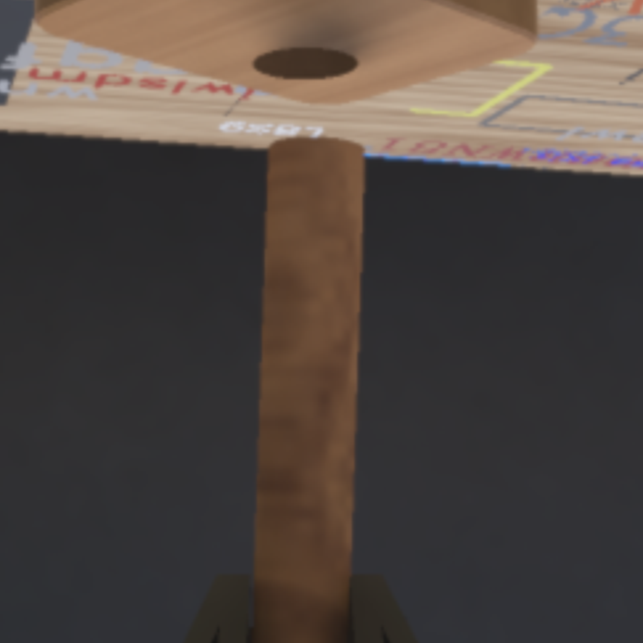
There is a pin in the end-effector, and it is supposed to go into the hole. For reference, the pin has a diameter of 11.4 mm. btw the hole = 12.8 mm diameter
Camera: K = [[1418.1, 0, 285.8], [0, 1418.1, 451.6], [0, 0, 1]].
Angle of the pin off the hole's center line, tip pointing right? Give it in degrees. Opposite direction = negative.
2
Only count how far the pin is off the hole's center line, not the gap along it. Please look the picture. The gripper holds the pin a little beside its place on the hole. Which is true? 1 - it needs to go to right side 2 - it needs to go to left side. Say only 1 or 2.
2
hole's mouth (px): [305, 64]
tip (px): [316, 148]
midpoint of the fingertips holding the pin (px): [299, 637]
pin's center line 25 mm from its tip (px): [309, 357]
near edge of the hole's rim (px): [305, 47]
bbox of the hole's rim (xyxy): [252, 47, 358, 79]
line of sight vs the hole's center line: 73°
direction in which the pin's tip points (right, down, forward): [0.03, -1.00, 0.03]
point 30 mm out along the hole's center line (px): [305, 314]
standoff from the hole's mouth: 1.01 cm
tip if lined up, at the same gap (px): [305, 148]
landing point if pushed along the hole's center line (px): [316, 64]
